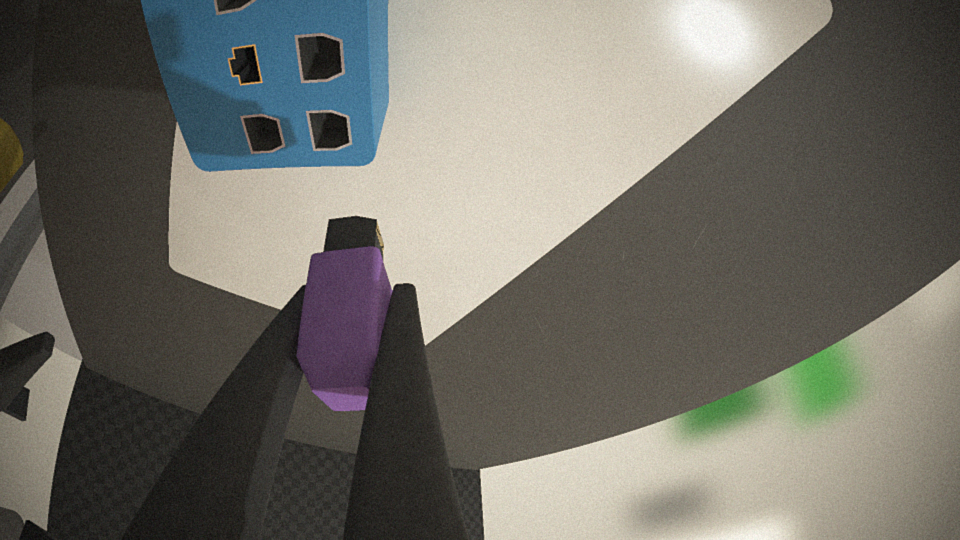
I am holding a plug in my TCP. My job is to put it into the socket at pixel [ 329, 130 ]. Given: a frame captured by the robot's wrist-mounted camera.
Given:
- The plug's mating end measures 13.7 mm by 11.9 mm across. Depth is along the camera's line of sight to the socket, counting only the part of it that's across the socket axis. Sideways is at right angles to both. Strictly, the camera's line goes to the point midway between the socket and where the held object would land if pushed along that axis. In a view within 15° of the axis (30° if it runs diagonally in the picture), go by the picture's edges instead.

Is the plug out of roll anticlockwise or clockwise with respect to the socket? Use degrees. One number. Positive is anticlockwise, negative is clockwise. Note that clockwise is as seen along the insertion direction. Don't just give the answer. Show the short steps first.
Across its leading end, its midline runs from (336, 236) to (380, 231)
Matched to the socket, that would run from (335, 235) to (380, 233)
So it's rolled about 6° anticlockwise
Answer: 6
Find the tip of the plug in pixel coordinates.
(358, 234)
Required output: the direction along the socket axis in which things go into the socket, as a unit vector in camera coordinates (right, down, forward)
[-0.06, -0.80, 0.60]
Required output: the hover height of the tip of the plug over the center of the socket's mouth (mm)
40.2 mm
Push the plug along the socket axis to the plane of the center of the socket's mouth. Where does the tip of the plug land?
(377, 144)
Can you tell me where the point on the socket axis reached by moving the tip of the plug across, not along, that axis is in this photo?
(296, 218)
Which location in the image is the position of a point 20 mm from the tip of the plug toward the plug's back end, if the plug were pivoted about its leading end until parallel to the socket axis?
(346, 299)
